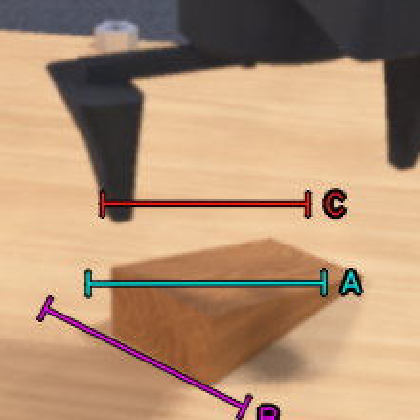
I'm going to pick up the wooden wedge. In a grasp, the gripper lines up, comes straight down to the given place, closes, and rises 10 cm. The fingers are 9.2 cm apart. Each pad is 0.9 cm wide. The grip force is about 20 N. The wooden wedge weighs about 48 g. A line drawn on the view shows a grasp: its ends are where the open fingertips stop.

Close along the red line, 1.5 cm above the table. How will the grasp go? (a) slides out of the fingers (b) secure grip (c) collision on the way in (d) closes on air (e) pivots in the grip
d
